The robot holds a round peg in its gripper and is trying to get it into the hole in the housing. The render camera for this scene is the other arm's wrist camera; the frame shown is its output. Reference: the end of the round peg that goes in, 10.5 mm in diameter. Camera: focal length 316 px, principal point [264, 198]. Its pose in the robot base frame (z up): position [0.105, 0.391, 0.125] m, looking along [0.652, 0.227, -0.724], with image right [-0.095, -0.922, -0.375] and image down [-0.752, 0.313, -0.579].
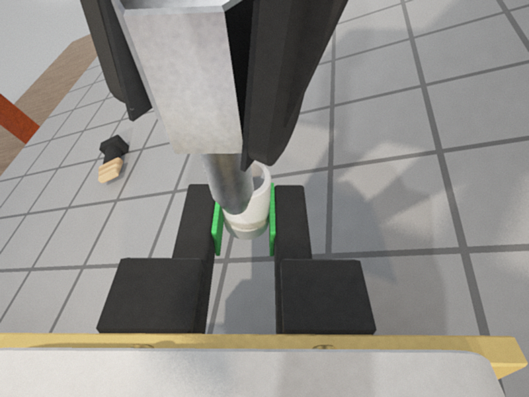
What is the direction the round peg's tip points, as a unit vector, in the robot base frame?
[0.04, 0.32, -0.95]
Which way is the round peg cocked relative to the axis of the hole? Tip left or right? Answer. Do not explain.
right
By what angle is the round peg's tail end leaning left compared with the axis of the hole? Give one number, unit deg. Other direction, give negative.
+4
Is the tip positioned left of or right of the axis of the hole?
left
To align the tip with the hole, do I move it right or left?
right
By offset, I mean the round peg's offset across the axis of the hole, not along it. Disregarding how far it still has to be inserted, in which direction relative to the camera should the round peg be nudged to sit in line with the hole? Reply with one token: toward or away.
away
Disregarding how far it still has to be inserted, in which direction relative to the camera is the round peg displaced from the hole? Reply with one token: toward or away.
toward
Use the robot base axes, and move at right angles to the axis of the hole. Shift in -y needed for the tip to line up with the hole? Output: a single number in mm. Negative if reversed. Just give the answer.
+2.8
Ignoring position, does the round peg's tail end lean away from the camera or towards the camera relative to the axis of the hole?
away
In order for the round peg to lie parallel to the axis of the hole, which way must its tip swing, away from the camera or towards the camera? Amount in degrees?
away, 2 degrees
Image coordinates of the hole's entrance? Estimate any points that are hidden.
[244, 176]
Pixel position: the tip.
[235, 205]
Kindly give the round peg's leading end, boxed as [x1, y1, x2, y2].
[223, 195, 248, 214]
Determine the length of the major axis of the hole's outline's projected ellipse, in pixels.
42 px
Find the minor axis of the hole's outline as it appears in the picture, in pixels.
32 px
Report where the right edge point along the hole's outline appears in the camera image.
[264, 175]
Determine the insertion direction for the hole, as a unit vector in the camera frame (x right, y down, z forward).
[-0.01, 0.59, 0.80]
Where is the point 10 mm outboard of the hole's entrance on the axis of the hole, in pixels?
[242, 151]
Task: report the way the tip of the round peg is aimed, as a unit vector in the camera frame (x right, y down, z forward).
[0.05, 0.62, 0.78]
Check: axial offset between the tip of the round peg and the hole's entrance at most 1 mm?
yes
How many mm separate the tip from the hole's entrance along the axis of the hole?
0.4 mm
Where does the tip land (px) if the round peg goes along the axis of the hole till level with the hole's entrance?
[235, 205]
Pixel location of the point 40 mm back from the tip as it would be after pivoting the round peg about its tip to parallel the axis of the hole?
[220, 62]
